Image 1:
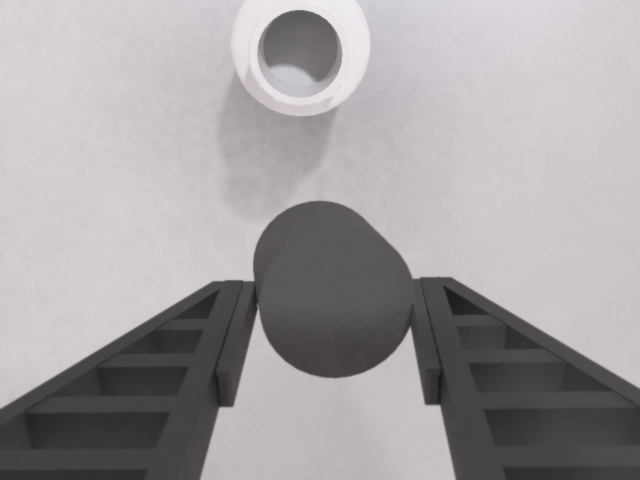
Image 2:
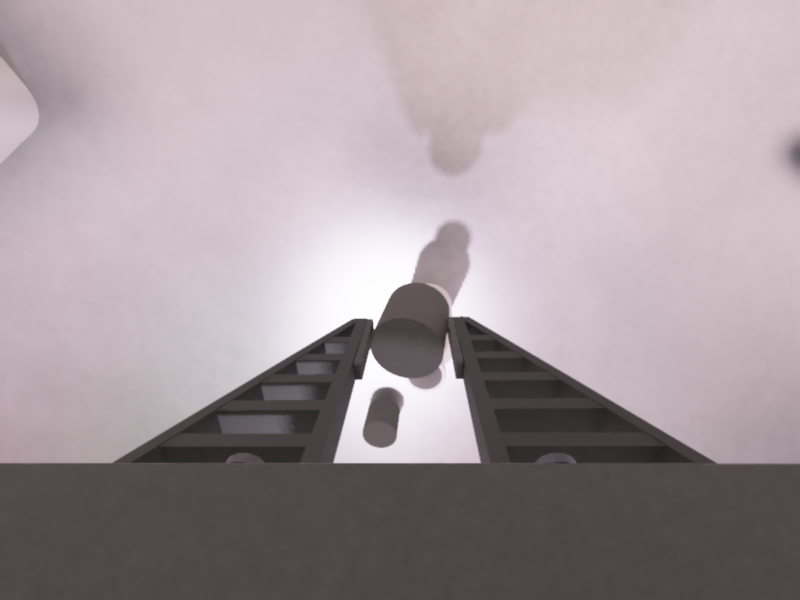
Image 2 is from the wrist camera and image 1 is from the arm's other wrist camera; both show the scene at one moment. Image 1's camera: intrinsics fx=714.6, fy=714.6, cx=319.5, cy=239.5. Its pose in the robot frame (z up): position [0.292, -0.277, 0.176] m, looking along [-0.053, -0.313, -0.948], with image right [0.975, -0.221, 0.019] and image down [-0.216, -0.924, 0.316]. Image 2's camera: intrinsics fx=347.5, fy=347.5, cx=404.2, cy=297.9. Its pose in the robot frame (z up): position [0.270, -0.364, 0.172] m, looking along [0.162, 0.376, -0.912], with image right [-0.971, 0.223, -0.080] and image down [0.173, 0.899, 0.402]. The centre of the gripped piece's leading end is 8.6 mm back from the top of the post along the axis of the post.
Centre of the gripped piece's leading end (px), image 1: (317, 264)
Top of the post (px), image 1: (299, 54)
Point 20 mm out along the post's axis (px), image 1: (298, 65)
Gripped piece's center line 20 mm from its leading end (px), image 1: (337, 301)
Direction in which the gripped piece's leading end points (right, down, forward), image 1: [-0.13, -0.21, 0.97]
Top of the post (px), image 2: (424, 375)
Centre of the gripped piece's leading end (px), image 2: (418, 310)
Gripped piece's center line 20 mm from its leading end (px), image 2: (406, 347)
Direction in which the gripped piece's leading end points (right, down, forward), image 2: [0.19, -0.49, 0.85]
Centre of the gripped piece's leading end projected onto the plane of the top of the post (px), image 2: (419, 299)
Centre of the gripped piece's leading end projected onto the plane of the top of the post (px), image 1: (317, 247)
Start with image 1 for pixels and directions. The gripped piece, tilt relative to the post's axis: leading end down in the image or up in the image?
Down
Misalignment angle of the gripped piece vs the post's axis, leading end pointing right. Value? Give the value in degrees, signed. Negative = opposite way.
-6
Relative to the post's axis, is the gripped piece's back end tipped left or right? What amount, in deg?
Right, 6°
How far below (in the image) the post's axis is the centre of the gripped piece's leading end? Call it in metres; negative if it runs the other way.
0.032
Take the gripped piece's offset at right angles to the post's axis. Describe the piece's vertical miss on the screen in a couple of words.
Too far down
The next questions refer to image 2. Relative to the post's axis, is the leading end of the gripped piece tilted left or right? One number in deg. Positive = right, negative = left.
6
